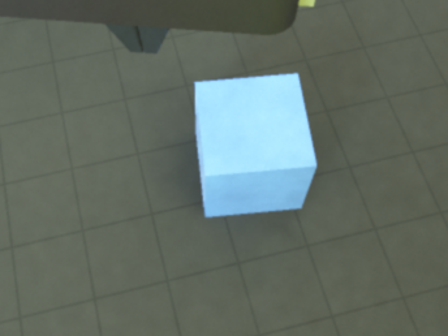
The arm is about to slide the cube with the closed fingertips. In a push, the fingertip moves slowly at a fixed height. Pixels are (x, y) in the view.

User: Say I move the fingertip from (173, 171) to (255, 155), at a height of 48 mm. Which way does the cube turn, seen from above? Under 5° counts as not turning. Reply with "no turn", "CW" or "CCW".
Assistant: CCW
